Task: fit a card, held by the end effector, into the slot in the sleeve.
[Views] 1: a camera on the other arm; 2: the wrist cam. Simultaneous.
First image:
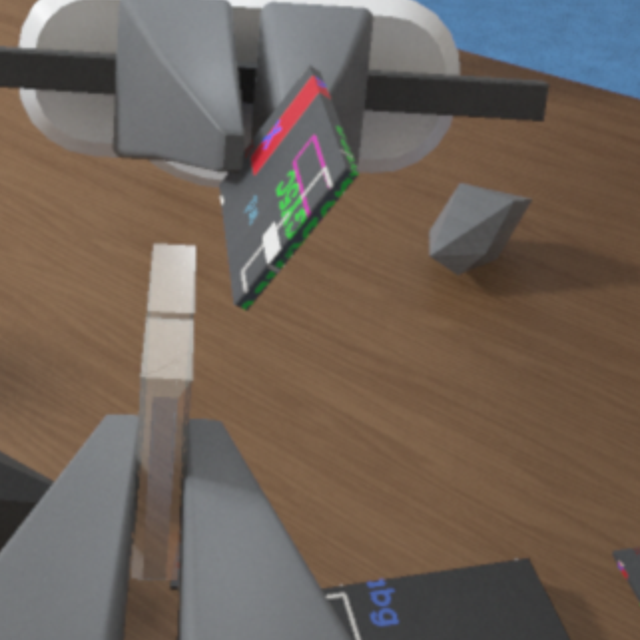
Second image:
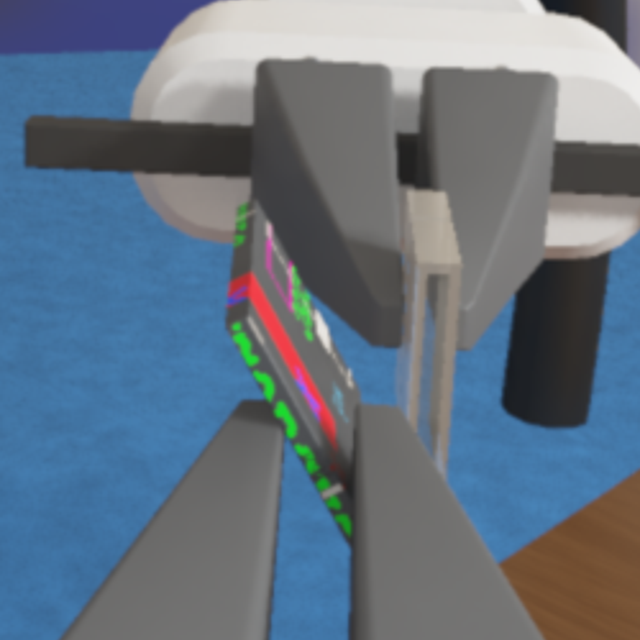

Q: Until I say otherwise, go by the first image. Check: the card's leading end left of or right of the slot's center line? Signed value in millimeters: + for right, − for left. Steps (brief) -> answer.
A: Leading end at (294, 242), slot at (168, 338)
Gap along the axis ≈ 6.2 mm
Pushed straight in, it lands at (298, 269)
Its miss has a component of 132.2 px right
Scale that way ≈ 8.22 px/mm
Offset = 132.2 / 8.22 = 16.1 mm
So: 16.1
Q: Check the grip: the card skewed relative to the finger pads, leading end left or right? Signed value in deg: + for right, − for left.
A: 3
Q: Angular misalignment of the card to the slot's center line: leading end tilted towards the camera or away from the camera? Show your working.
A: Leading end at (294, 242)
30 mm back along its center line: (269, 134)
If it were straight, that would be at (279, 141)
The difference has a component of 7.5 px towards the camera
At about 5.99 px/mm, that's 7.5 / 5.99 = 1.3 mm
Its back end leans asin(1.3 / 30) = 2° that way, so its leading end points away from the camera
So: Away
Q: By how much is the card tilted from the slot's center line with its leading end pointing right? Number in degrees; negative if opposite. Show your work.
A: Leading end at (294, 242)
30 mm back along its center line: (269, 134)
If it were straight, that would be at (279, 141)
The difference has a component of 9.9 px left
At about 6.6 px/mm, that's 9.9 / 6.6 = 1.5 mm
Its back end leans asin(1.5 / 30) = 3° that way, so its leading end points right
So: 3
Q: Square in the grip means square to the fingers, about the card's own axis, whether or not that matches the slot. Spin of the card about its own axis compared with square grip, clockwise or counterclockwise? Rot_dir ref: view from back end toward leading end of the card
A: Counterclockwise
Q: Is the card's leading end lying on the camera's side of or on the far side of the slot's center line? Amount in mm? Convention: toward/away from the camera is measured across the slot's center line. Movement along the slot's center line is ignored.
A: Camera's side, 9.4 mm
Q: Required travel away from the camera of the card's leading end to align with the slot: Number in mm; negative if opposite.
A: 9.4
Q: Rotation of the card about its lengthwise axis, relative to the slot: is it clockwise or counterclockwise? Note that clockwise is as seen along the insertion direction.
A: Counterclockwise
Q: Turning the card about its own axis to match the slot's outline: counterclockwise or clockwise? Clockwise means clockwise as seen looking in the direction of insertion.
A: Clockwise
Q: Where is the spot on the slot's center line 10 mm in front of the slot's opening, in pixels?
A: (171, 293)
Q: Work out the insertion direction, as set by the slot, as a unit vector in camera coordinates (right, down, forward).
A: [0.00, 0.44, -0.90]
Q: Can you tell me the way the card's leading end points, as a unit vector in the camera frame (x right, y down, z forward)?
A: [0.05, 0.47, -0.88]
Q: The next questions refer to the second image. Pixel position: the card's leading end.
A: (299, 299)
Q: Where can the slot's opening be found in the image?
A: (431, 376)
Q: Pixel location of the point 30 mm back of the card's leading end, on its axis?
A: (305, 433)
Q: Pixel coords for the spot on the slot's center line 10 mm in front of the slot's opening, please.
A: (437, 420)
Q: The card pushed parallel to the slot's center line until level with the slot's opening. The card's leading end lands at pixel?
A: (301, 276)
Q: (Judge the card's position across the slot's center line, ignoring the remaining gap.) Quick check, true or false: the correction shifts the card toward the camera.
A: False
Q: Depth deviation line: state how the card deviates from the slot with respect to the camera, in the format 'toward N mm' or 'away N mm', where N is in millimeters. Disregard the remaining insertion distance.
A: toward 12.3 mm
